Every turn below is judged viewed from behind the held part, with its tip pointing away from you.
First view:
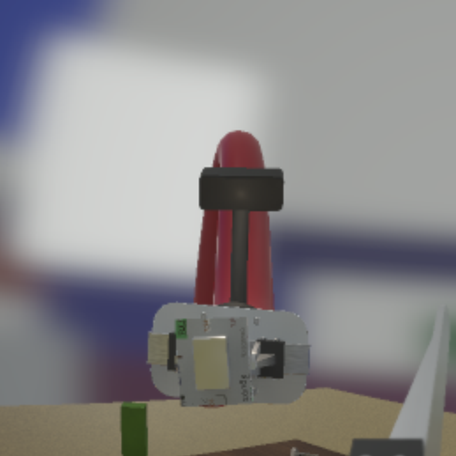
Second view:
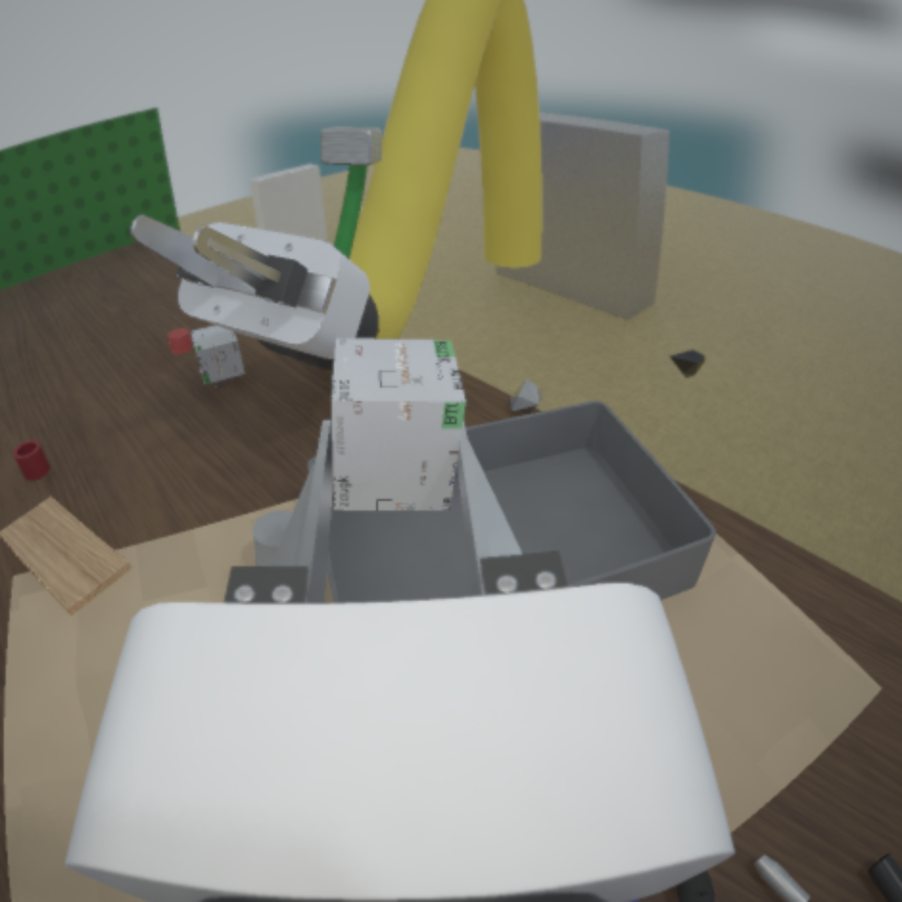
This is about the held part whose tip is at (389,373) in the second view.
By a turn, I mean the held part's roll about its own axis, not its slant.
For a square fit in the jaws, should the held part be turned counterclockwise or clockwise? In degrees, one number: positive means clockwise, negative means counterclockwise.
-6
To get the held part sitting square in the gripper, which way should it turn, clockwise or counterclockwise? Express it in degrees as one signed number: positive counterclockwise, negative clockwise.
6
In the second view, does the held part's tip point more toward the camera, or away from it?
away
